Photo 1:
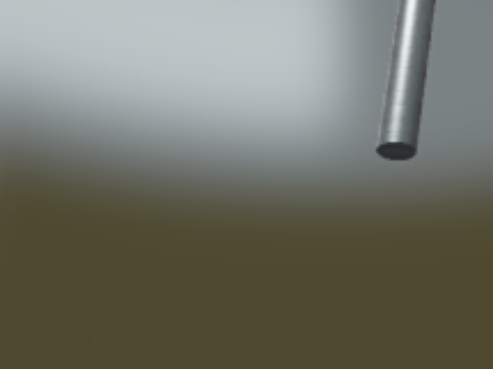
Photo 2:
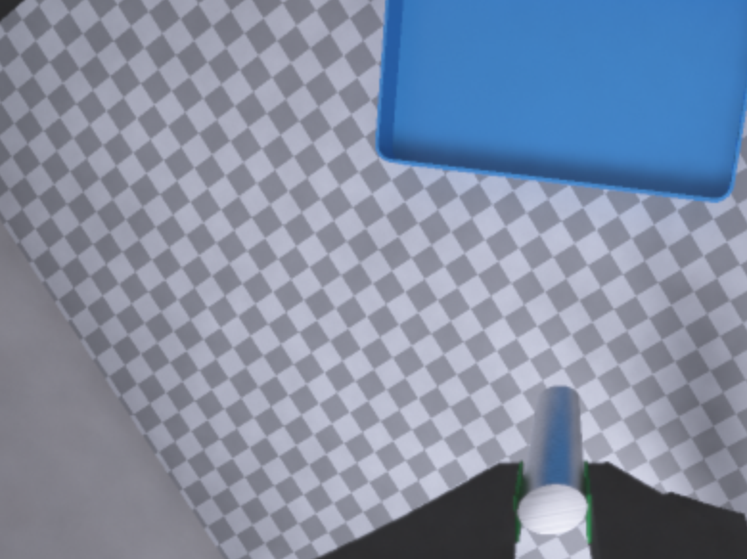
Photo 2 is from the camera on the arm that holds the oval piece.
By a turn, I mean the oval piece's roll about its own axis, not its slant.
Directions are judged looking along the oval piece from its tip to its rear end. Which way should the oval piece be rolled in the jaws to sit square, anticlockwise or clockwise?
anticlockwise
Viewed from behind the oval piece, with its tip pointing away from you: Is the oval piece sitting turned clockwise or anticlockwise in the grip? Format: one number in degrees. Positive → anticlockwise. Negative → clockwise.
+10
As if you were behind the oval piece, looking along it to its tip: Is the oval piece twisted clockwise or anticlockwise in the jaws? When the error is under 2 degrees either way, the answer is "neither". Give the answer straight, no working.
anticlockwise
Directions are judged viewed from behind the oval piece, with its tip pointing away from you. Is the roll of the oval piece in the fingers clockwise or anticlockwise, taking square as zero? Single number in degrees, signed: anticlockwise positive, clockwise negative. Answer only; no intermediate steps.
+10
